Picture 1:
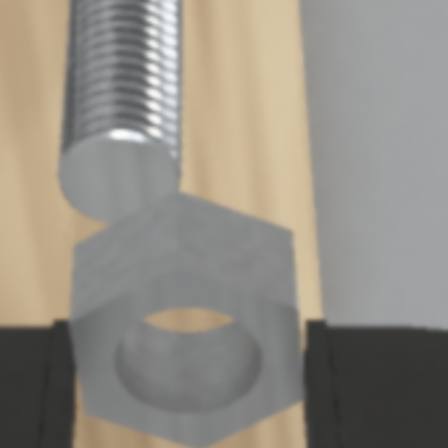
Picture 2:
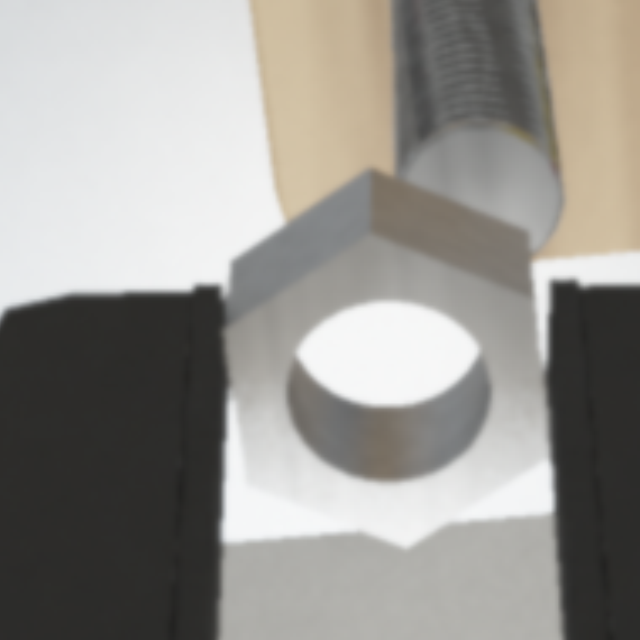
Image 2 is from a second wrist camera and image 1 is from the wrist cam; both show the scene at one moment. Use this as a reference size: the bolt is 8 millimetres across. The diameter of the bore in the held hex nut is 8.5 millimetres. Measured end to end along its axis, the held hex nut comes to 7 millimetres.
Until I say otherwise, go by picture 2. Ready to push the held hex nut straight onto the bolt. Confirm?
No. Move the held hex nut 0.44 cm to the right and 0.07 cm toward the viewer. Then guide it straight on.
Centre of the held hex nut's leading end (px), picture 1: [188, 280]
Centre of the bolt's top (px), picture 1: [119, 181]
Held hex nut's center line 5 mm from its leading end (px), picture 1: [188, 339]
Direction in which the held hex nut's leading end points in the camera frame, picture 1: [0.00, -0.63, 0.78]
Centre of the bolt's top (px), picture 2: [480, 201]
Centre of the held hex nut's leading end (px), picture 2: [387, 319]
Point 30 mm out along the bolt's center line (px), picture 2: [507, 543]
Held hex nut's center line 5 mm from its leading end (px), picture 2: [388, 374]
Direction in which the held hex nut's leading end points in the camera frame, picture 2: [0.02, -0.48, 0.88]
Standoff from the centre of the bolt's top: 1.00 cm
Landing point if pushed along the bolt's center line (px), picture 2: [386, 219]
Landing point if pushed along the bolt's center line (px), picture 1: [188, 171]

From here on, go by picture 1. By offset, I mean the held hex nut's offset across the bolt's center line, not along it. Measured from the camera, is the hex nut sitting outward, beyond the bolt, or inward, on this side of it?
Inward

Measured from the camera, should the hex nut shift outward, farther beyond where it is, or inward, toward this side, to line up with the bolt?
Outward
